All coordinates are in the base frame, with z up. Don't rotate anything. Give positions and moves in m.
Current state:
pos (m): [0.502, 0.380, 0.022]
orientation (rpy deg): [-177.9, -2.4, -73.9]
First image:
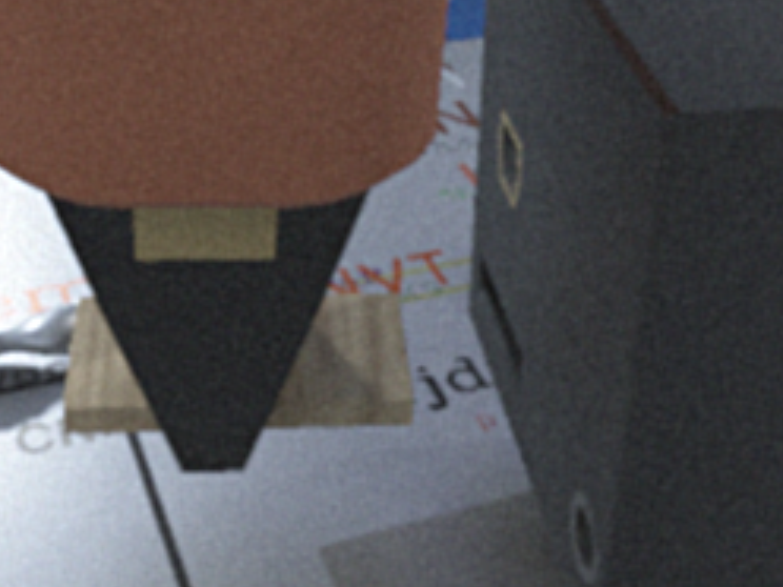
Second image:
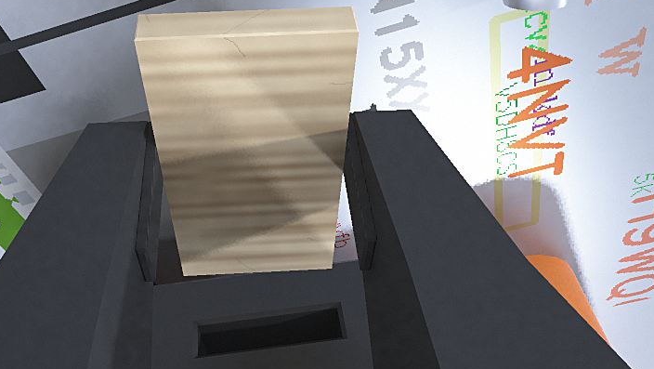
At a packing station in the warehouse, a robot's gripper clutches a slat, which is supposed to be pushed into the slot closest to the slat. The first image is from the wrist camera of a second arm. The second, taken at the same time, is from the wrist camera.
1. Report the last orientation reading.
[-177.9, -2.4, -73.9]
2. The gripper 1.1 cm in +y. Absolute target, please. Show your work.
Now at [0.502, 0.380, 0.022]
Move by [0.000, 0.011, 0.000]
x: 0.502 + 0.000 = 0.502
y: 0.380 + 0.011 = 0.391
z: 0.022 + 0.000 = 0.022
Final answer: [0.502, 0.391, 0.022]
